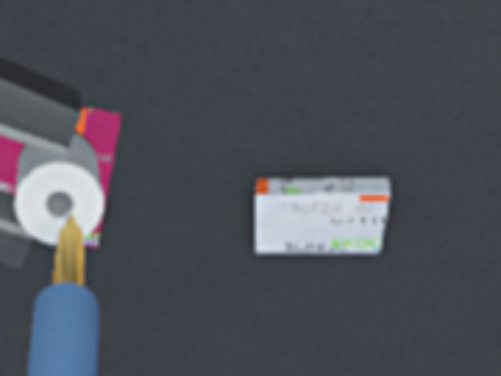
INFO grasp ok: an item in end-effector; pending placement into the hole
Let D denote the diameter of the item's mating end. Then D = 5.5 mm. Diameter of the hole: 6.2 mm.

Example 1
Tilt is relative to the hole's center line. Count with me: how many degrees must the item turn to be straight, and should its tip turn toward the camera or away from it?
8 degrees, away from the camera.
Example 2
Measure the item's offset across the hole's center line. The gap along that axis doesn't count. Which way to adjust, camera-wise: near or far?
Near.
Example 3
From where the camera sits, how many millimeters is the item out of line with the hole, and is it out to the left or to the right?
2.6 mm, to the right
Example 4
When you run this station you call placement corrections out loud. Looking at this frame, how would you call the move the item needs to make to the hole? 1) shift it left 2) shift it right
1
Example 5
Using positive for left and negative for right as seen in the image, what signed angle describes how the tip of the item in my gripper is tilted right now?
-4°
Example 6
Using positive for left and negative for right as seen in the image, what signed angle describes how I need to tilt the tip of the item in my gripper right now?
4°
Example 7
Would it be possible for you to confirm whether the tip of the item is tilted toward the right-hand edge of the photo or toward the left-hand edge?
It is tilted toward the right-hand edge.
